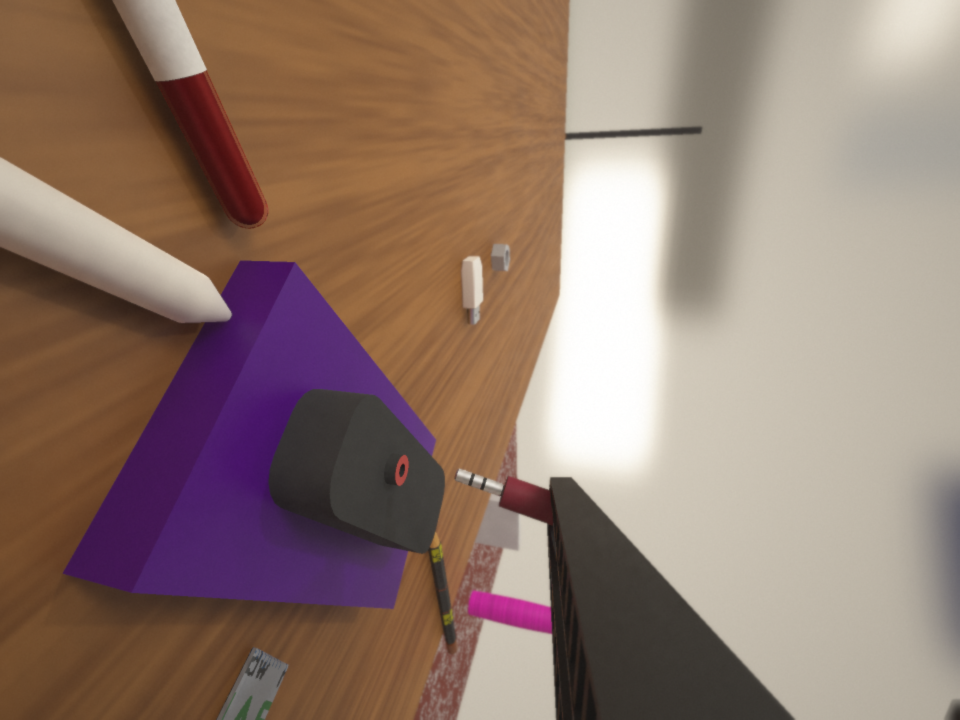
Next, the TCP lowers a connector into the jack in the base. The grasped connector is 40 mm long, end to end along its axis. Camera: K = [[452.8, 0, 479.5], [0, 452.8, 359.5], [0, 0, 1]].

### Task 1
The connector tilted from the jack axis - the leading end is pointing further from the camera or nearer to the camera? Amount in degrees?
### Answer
14° nearer

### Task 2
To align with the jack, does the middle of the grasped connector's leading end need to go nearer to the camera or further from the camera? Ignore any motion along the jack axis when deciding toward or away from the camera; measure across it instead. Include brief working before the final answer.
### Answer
Leading end at (455, 474), jack at (402, 470)
Gap along the axis ≈ 15.2 mm
Pushed straight in, it lands at (405, 466)
Its miss has a component of 2.6 px further from the camera
Scale that way ≈ 1.36 px/mm
Offset = 2.6 / 1.36 = 1.9 mm
Final answer: Nearer

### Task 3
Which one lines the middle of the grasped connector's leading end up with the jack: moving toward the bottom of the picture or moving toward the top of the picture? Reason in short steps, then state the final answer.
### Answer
Leading end at (455, 474), jack at (402, 470)
Gap along the axis ≈ 15.2 mm
Pushed straight in, it lands at (405, 466)
Its miss has a component of 4.5 px toward the top of the picture
Scale that way ≈ 3.63 px/mm
Offset = 4.5 / 3.63 = 1.2 mm
Final answer: Down

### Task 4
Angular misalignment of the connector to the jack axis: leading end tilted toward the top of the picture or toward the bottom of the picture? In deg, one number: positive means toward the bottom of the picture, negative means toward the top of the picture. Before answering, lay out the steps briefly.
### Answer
Leading end at (455, 474)
20 mm back along its center line: (524, 498)
If it were straight, that would be at (526, 484)
The difference has a component of 13.7 px toward the bottom of the picture
At about 3.82 px/mm, that's 13.7 / 3.82 = 3.6 mm
Its rear end leans asin(3.6 / 20) = 10° that way, so its leading end points toward the top of the picture
Final answer: -10
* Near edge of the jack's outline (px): (399, 469)
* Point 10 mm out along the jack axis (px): (435, 475)
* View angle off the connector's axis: 88°
